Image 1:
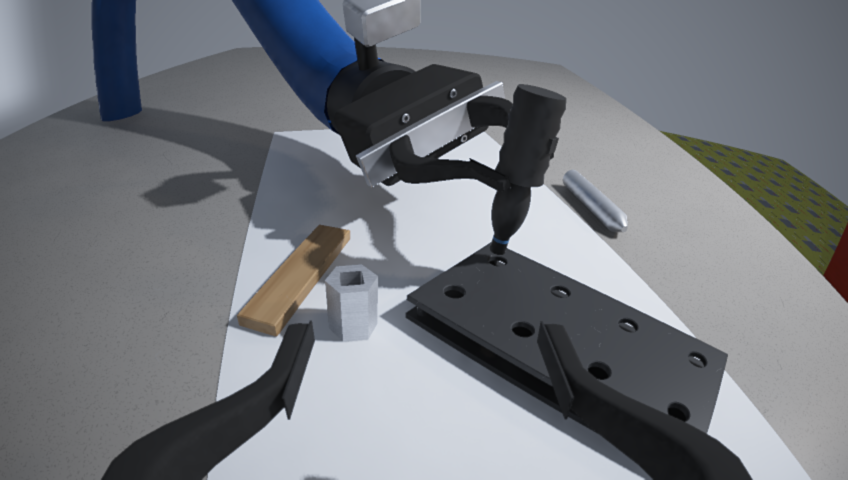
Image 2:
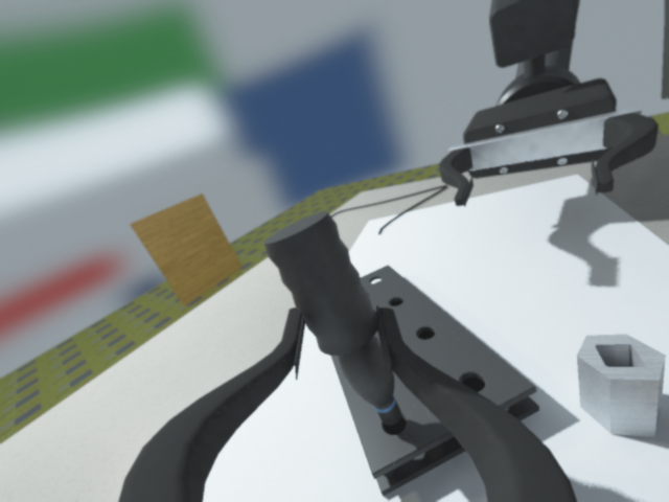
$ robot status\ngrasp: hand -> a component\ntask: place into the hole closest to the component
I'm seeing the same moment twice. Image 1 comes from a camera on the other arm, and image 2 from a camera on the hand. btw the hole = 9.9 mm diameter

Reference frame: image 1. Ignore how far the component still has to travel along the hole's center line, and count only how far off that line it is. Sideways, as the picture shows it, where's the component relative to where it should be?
Too far left
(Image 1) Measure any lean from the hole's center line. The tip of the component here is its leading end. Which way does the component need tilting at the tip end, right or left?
Right
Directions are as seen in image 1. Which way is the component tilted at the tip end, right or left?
Left
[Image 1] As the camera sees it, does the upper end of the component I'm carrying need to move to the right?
No
